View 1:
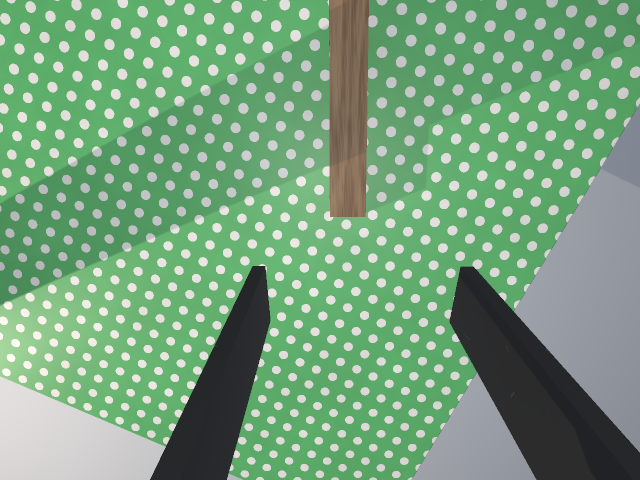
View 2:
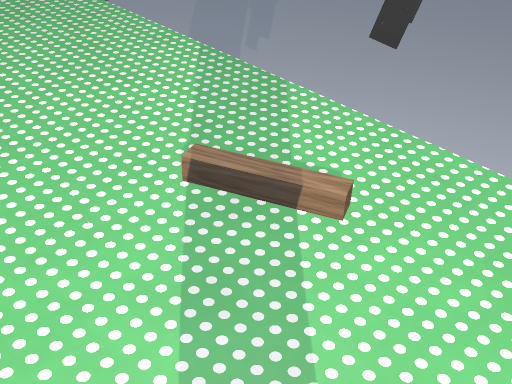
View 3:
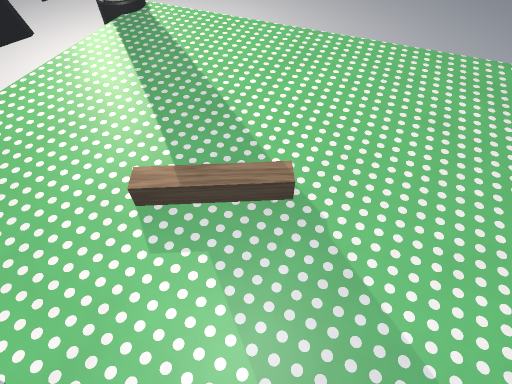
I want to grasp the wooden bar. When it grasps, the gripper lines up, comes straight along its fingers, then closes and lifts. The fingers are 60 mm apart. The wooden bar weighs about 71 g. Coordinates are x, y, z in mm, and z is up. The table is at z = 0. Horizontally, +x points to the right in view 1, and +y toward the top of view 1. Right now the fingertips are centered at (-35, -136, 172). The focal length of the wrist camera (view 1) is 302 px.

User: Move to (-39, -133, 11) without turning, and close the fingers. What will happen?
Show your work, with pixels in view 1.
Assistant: Open fingertips: (301, 227) and (372, 227)
Their height above the table: 11 mm
Way in: clear.
The fingers overlap it by 1 mm from their tips.
They only catch its edge, so the first finger pushes it aside.
Answer: A finger catches its edge, and pushes it aside.

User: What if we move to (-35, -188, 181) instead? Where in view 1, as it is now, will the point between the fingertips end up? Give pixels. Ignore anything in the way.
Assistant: (359, 459)

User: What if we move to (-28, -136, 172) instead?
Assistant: (384, 295)
